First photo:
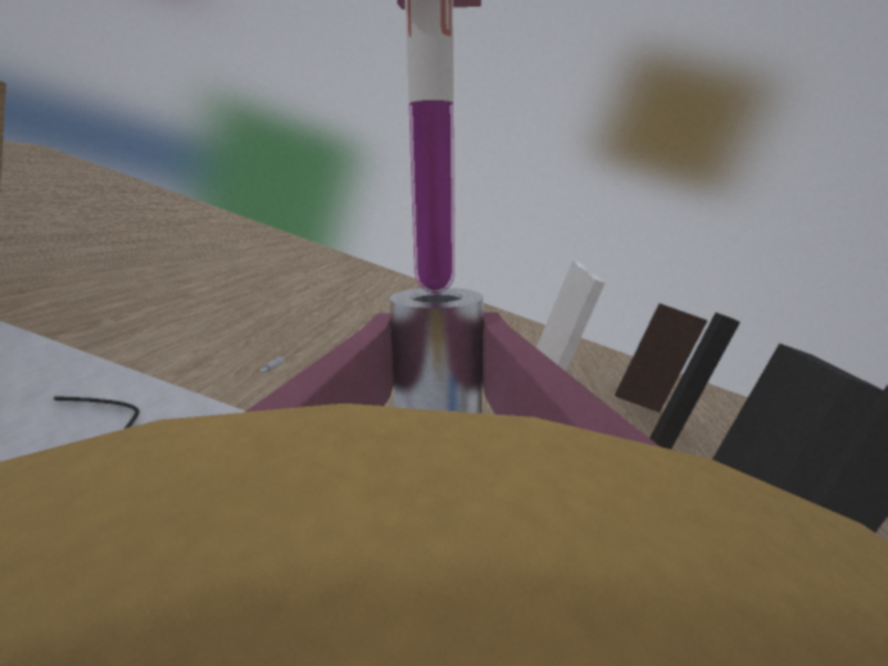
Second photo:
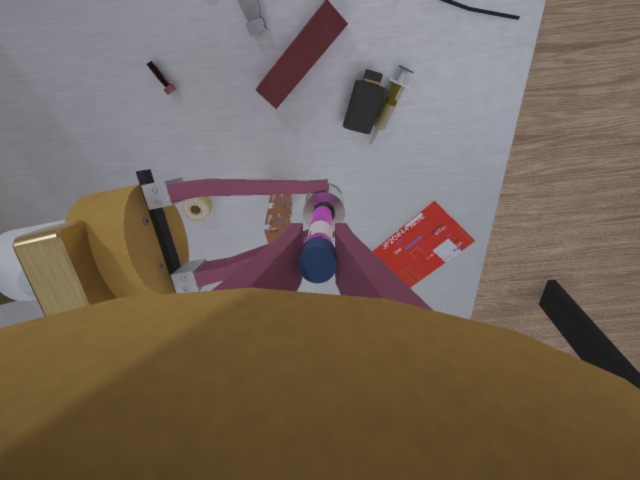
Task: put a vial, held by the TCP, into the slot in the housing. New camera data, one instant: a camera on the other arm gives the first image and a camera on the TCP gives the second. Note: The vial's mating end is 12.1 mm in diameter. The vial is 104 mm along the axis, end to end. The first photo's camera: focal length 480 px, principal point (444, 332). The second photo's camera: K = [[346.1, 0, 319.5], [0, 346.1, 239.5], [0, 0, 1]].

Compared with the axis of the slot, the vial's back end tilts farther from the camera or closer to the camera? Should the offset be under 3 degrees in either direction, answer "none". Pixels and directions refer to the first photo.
none
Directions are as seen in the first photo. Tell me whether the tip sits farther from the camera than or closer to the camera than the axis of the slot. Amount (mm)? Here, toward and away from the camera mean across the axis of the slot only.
closer, 0.9 mm
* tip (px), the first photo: (435, 292)
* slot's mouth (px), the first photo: (436, 296)
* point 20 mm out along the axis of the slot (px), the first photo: (435, 229)
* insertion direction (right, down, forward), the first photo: [0.01, 0.96, 0.29]
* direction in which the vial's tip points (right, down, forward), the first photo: [0.02, 0.96, 0.29]
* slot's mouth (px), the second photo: (324, 213)
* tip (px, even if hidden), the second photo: (322, 213)
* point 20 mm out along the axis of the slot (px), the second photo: (323, 219)
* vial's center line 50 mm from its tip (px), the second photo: (320, 231)
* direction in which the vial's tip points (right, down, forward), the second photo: [0.03, -0.26, 0.96]
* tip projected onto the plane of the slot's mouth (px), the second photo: (322, 213)
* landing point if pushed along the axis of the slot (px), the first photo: (435, 297)
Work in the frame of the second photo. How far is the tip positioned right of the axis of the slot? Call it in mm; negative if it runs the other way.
-1.0
